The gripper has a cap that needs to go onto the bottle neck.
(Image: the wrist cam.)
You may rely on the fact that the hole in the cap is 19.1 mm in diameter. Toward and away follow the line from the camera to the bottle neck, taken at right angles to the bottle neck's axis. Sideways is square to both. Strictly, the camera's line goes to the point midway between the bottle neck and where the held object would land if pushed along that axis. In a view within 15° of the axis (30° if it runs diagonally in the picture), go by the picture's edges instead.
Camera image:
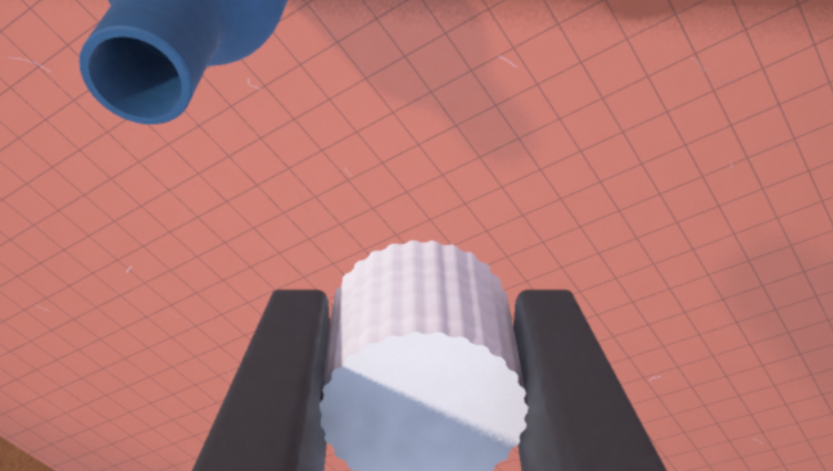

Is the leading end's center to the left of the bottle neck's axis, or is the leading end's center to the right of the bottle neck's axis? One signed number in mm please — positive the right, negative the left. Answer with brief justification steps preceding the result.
Leading end at (420, 317), bottle neck at (135, 78)
Gap along the axis ≈ 40.9 mm
Pushed straight on, it lands at (438, 133)
Its miss has a component of 305.5 px to the right
Scale that way ≈ 6.24 px/mm
Offset = 305.5 / 6.24 = 49.0 mm
Answer: 49.0

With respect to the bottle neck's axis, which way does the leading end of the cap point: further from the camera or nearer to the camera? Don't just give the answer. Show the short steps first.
If it were straight, the cap would be seen about 48° from end-on
It's seen about 35° from end-on
Its rear end leans 48 - 35 = 13° nearer to the camera, so its leading end points further from the camera
Answer: further
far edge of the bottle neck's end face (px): (128, 121)
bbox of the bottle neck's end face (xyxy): [78, 27, 191, 125]
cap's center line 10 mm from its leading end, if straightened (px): (414, 378)
